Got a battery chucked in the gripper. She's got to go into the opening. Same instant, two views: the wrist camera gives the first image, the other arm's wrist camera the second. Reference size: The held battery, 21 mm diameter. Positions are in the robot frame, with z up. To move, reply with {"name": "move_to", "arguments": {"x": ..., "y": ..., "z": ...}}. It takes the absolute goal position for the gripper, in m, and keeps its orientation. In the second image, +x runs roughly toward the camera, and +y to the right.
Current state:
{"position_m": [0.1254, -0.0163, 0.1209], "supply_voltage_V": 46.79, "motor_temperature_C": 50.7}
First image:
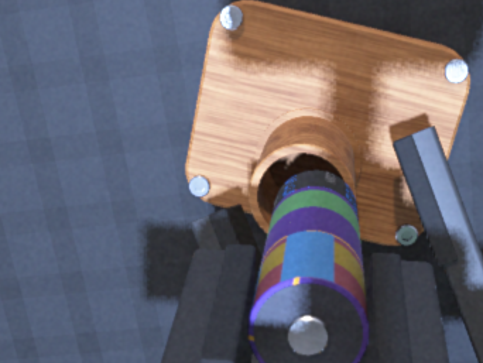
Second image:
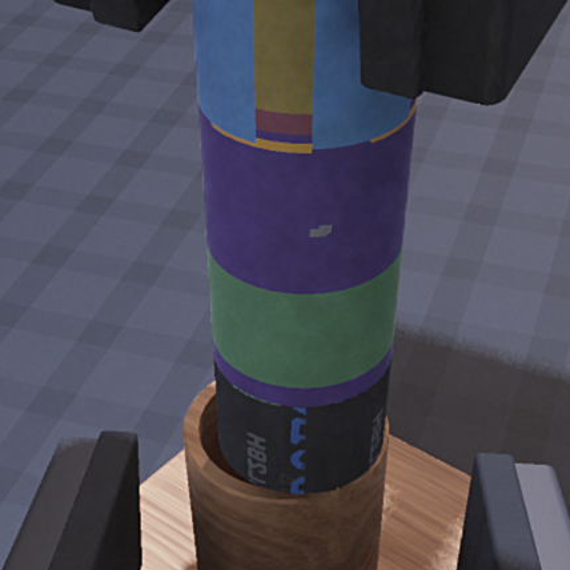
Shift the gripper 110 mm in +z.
{"name": "move_to", "arguments": {"x": 0.1254, "y": -0.0163, "z": 0.2309}}
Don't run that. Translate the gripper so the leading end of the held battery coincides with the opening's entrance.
{"name": "move_to", "arguments": {"x": 0.1213, "y": -0.0183, "z": 0.1188}}
